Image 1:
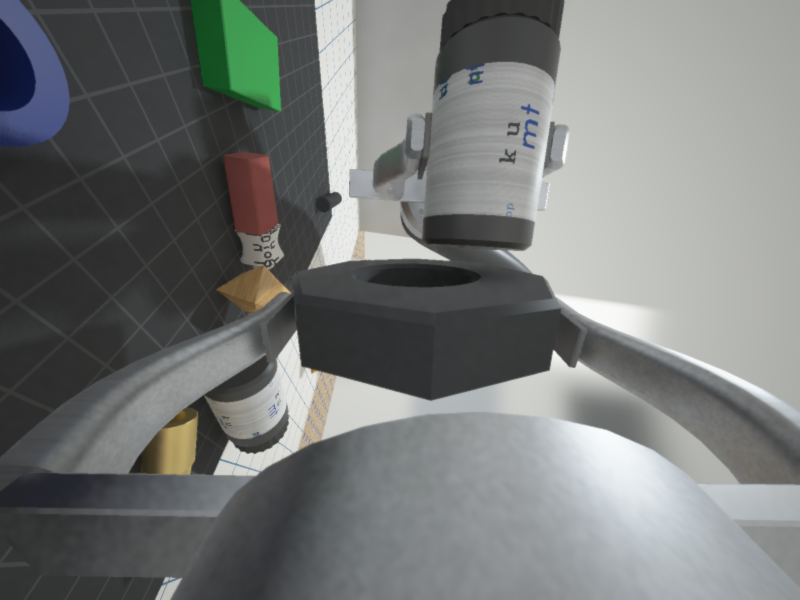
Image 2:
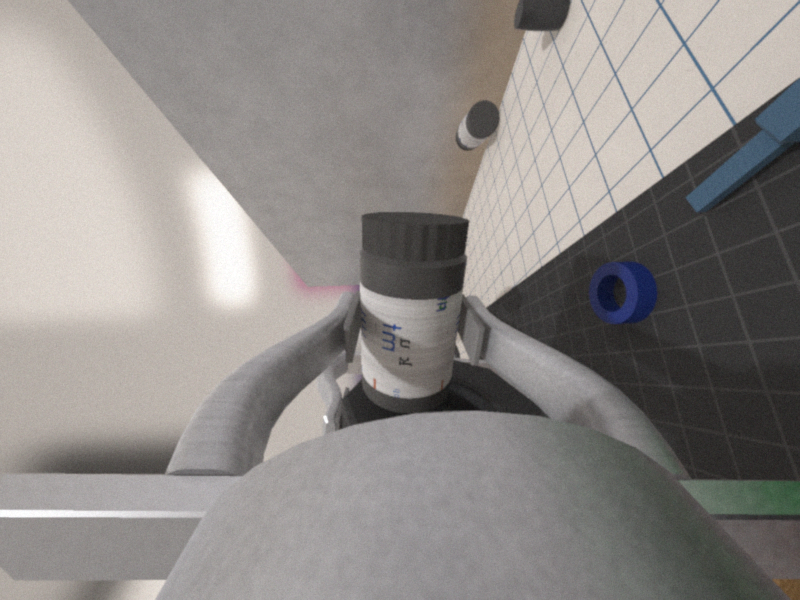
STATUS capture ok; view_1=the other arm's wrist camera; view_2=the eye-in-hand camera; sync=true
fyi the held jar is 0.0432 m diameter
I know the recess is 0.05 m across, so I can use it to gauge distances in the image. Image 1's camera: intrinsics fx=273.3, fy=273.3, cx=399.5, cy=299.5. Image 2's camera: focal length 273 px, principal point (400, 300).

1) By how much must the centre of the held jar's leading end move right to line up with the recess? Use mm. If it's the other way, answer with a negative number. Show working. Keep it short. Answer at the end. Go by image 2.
Leading end at (405, 383), recess at (449, 404)
Gap along the axis ≈ 11.0 mm
Pushed straight in, it lands at (403, 401)
Its miss has a component of 46.1 px left
Scale that way ≈ 1.97 px/mm
Offset = 46.1 / 1.97 = 23.4 mm
Answer: 23.4

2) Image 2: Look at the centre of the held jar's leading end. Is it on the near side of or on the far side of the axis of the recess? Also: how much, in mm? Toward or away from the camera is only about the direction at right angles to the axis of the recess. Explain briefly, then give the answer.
Image 2: leading end at (405, 383), recess at (449, 404)
Image 1: leading end at (473, 247), recess at (414, 272)
Let g be the gap along the axis, d the offset away from image 2's camera, and s the offset to the right in image 2
s ≈ -23.4 mm
In image 2 it looks 5.0 mm out along the axis: 0.81 g + 0.59 d + 0.06 s = 5.0
In image 1 it looks 10.9 mm out along the axis: 0.98 g - 0.17 d + 0.03 s = 10.9
Solving: g = 11.1 mm, d = -4.4 mm
Answer: near side, 4.4 mm

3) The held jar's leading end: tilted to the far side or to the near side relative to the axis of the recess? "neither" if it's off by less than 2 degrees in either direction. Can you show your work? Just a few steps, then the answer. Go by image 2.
Leading end at (405, 383)
50 mm back along its center line: (411, 289)
If it were straight, that would be at (416, 286)
The difference has a component of 3.3 px to the near side
At about 0.62 px/mm, that's 3.3 / 0.62 = 5.3 mm
Its rear end leans asin(5.3 / 50) = 6° that way, so its leading end points to the far side
Answer: far side

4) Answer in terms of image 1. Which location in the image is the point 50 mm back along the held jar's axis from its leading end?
(488, 113)

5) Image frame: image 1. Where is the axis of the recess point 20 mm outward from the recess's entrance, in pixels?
(416, 223)

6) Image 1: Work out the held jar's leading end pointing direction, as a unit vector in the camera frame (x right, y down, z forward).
[-0.07, 0.98, 0.18]

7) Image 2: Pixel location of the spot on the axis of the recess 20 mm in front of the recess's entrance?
(455, 370)

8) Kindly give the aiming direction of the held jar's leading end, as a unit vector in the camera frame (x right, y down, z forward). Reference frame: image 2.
[-0.04, 0.92, 0.39]

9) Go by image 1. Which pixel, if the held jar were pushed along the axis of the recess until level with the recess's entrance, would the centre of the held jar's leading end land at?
(471, 273)

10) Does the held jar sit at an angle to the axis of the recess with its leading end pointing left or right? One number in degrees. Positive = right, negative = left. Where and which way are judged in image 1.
-2
